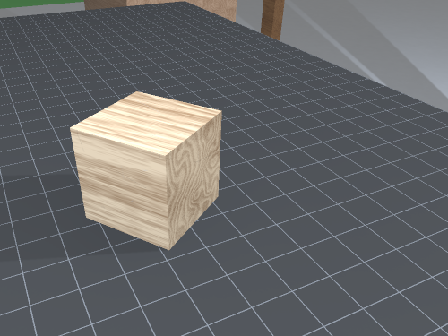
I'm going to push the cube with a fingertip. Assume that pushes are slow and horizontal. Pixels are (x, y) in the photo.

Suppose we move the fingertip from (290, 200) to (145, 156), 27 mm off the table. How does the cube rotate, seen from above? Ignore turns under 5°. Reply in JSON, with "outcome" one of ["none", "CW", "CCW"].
{"outcome": "none"}
